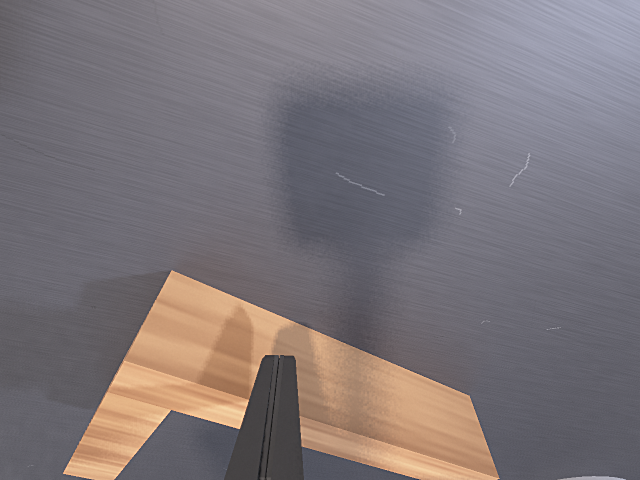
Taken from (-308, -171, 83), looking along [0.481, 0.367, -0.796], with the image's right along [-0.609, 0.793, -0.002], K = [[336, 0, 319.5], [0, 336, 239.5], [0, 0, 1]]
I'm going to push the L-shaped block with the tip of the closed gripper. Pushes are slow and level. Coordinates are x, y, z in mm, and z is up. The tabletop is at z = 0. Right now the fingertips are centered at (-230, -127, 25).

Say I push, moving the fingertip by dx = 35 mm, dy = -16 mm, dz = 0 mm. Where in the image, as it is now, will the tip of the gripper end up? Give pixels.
(180, 390)

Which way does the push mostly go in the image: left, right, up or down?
left

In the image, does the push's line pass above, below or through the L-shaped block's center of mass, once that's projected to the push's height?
Above it

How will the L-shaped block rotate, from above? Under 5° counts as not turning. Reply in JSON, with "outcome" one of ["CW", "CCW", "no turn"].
{"outcome": "CCW"}
